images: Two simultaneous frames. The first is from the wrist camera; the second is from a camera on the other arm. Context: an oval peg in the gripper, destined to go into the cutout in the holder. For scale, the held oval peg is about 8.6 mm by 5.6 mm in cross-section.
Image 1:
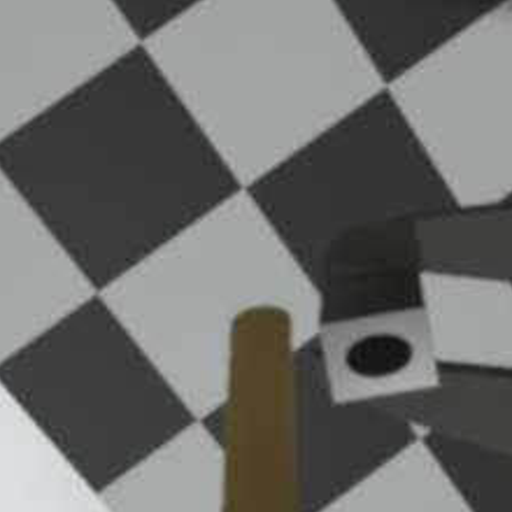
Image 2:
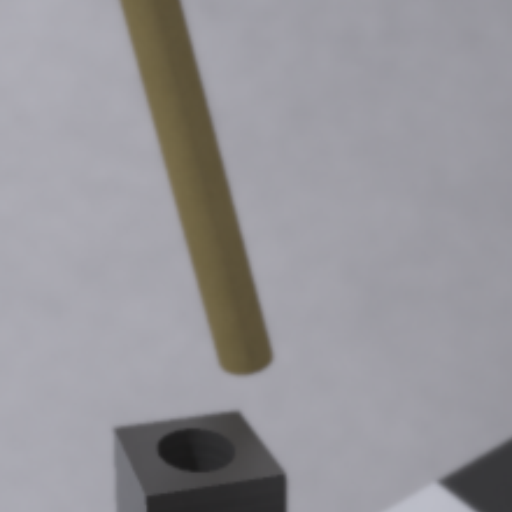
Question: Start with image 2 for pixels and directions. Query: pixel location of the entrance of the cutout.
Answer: [196, 449]

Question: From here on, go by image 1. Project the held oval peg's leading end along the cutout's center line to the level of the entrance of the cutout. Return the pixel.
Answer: [262, 316]

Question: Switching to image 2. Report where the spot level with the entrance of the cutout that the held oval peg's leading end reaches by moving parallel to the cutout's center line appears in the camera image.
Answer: [246, 380]

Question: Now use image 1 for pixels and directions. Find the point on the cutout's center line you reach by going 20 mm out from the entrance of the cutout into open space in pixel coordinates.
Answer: [382, 419]

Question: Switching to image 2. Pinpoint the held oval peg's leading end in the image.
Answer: [246, 358]

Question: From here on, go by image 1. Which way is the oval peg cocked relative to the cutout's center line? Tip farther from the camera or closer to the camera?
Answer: Closer

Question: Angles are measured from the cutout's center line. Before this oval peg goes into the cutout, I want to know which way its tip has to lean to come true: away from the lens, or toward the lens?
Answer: Away from the lens

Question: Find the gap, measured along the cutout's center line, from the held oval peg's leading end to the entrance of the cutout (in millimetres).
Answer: 2.3 mm

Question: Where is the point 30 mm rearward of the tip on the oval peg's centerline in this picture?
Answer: [259, 470]

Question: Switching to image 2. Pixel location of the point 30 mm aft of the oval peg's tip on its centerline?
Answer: [171, 79]

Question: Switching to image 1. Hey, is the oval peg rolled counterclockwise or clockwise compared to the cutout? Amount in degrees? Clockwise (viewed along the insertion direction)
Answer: Clockwise, 1 degree

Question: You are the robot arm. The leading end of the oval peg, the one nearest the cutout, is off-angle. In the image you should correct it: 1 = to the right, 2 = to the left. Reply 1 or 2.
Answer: 1

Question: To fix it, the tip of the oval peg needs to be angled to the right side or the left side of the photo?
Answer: It needs to be angled to the right side.

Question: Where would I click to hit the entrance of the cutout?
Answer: [378, 355]

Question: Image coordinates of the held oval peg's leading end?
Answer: [260, 322]

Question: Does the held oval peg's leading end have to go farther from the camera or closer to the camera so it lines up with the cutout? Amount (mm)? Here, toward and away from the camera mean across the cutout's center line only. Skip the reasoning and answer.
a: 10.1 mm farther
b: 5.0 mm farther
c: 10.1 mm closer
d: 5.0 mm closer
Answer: b

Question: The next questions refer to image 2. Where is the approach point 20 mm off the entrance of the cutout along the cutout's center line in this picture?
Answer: [190, 230]

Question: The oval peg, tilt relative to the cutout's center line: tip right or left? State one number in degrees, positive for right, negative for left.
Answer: 13

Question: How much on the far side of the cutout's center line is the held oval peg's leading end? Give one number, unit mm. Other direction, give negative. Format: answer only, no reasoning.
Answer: 16.8

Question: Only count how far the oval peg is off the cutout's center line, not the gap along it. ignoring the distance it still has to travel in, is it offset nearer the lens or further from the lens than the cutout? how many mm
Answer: further from the lens, 16.8 mm
